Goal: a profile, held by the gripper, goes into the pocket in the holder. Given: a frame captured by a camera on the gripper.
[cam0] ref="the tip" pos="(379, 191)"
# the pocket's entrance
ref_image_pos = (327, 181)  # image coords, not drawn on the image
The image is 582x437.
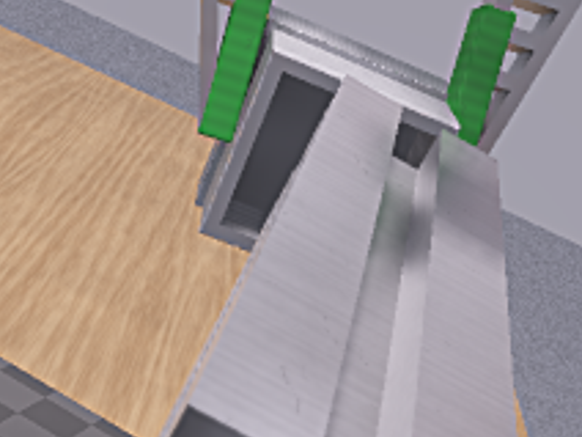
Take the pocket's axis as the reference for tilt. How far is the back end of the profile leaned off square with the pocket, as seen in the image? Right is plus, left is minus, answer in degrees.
-8°
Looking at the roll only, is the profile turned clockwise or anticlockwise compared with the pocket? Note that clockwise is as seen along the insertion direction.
clockwise
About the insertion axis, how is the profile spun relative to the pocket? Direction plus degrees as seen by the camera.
CW 5°
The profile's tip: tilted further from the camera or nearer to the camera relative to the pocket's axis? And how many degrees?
3 degrees further
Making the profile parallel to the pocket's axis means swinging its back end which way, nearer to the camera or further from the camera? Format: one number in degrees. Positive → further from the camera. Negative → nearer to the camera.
3
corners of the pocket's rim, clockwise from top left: (282, 71), (438, 137), (369, 283), (219, 224)
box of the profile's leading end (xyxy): [266, 74, 497, 301]
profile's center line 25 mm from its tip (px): (369, 232)
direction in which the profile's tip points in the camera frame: [0.11, -0.40, 0.91]
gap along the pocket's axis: 12.7 mm
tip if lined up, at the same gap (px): (330, 201)
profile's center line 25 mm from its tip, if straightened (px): (391, 235)
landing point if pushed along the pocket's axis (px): (374, 172)
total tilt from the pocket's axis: 8 degrees
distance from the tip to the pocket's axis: 8.9 mm
